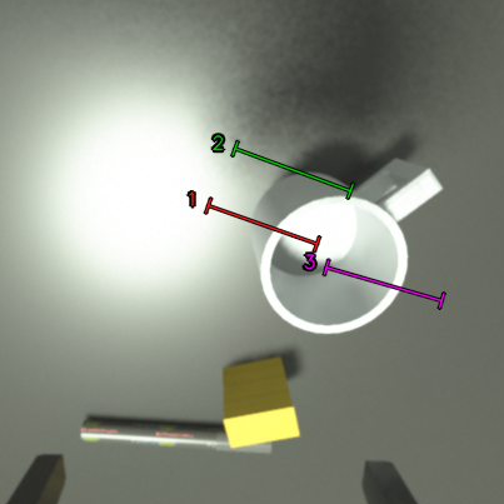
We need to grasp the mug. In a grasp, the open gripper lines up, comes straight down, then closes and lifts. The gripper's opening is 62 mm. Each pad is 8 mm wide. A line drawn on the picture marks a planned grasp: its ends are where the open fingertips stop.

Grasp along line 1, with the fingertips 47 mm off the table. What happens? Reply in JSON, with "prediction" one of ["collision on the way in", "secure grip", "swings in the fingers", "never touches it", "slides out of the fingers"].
{"prediction": "secure grip"}
